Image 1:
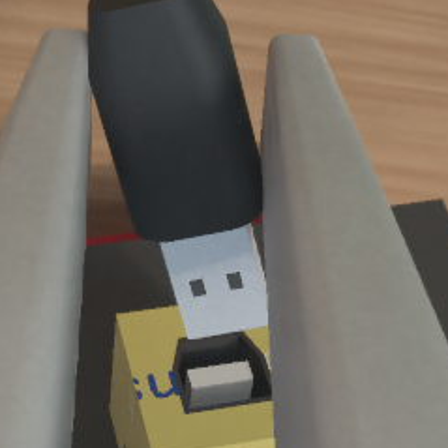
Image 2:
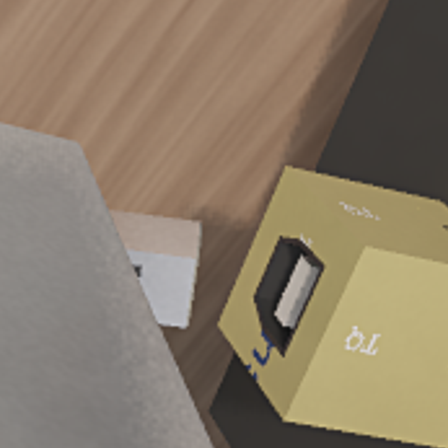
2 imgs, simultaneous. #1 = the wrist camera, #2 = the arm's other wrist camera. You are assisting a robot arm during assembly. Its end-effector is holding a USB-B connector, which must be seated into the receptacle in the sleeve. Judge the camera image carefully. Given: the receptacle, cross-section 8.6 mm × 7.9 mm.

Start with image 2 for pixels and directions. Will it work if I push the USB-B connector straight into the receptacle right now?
No. Tilt the USB-B connector's tail end 4° toward the top of the picture and 26° to the near side, pivoting on its tip. Twist it 14° counterclockwise, as seen from its tail end. Then guide it straight in.
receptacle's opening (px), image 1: x=220, y=369
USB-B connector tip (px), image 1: x=230, y=312
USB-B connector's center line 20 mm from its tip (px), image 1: x=180, y=132
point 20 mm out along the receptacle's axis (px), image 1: x=241, y=240
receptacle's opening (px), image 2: x=284, y=289
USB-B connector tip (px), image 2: x=196, y=269
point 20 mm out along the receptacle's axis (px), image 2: x=88, y=249
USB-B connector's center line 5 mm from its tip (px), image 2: x=141, y=262
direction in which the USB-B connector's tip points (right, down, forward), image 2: [0.97, 0.14, -0.19]
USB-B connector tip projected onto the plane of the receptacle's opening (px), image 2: x=284, y=287
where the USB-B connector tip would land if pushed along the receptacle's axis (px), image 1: x=221, y=368
